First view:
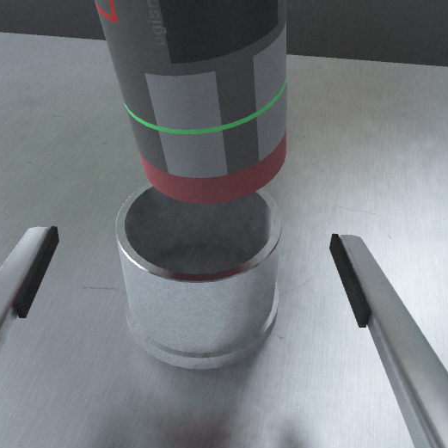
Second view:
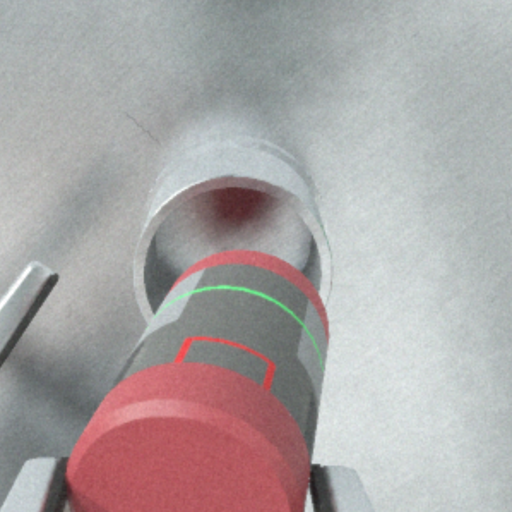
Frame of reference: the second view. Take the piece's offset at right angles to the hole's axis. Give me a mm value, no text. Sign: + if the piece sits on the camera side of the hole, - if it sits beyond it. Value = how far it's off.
-4.4
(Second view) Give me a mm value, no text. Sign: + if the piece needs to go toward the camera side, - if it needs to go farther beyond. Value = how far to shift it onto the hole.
4.4
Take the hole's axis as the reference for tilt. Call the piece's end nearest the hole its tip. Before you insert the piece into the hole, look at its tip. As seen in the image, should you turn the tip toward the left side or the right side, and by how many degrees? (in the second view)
The left side, 9 degrees
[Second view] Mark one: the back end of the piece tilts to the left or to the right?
left
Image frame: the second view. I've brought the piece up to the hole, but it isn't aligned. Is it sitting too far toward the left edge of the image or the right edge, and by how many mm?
The right edge, 3.5 mm
